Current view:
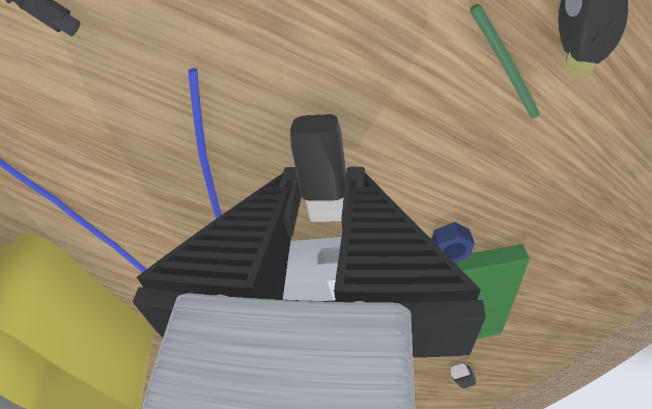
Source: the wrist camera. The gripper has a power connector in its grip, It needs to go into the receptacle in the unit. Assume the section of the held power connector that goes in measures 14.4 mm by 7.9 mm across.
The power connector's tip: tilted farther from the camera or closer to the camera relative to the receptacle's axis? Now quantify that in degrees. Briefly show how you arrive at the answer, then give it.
If it were straight, the power connector would be seen about 46° from end-on
It's seen about 47° from end-on
Its tail end leans 47 - 46 = 1° farther from the camera, so its tip points closer to the camera
Final answer: 1 degree closer

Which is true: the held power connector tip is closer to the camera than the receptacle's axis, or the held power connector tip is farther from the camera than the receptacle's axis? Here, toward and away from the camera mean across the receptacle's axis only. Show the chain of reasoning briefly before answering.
Tip at (329, 214), receptacle at (334, 255)
Gap along the axis ≈ 29.3 mm
Pushed straight in, it lands at (335, 260)
Its miss has a component of 5.3 px closer to the camera
Scale that way ≈ 1.68 px/mm
Offset = 5.3 / 1.68 = 3.2 mm
Final answer: closer

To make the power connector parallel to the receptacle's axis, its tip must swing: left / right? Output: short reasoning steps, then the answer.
Tip at (329, 214)
30 mm back along its center line: (318, 153)
If it were straight, that would be at (321, 154)
The difference has a component of 2.7 px left
At about 2.81 px/mm, that's 2.7 / 2.81 = 1.0 mm
Its tail end leans asin(1.0 / 30) = 2° that way, so its tip points right
Final answer: left

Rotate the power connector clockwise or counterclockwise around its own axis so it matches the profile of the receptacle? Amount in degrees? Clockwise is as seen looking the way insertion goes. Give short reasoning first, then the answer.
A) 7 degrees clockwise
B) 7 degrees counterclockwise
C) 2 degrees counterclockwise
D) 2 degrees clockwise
Across its tip, its midline runs from (311, 215) to (346, 214)
Matched to the receptacle, that would run from (311, 216) to (346, 212)
So it's rolled about 7° clockwise
Final answer: B
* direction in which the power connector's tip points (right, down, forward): [0.04, 0.77, 0.64]
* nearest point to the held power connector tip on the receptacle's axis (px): (327, 209)
